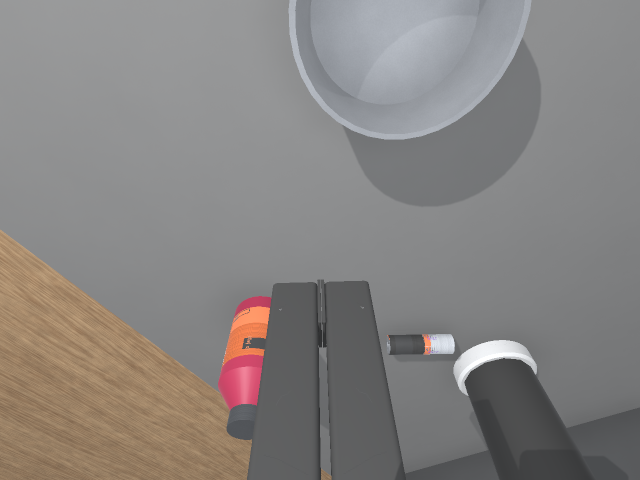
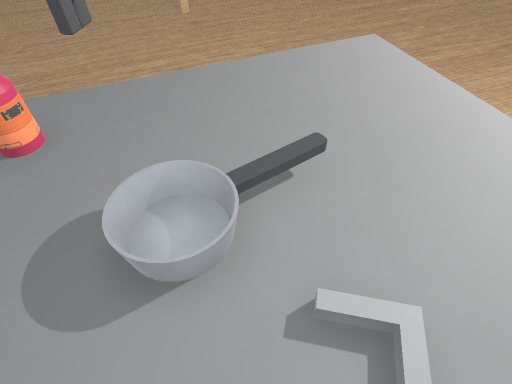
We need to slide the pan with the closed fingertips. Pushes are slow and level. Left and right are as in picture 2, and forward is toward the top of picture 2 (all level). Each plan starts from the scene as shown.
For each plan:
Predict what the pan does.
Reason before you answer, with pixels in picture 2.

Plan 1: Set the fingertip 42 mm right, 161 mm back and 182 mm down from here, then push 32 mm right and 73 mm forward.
Center of mass: [187, 218]
Path: [145, 326] to [193, 252]
Looking along the push, its line passes 22 mm right of the center of mass.
Pushing on the right turns it counterclockwise.
Answer: It slides, and turns counterclockwise by about 10° (seen from above).

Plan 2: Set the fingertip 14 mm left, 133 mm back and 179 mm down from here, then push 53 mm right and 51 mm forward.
Center of mass: [187, 218]
Path: [89, 294] to [159, 245]
Looking along the push, its line passes 1 mm right of the center of mass.
That leaves almost no lever to turn it.
Answer: It slides along with almost no turn.
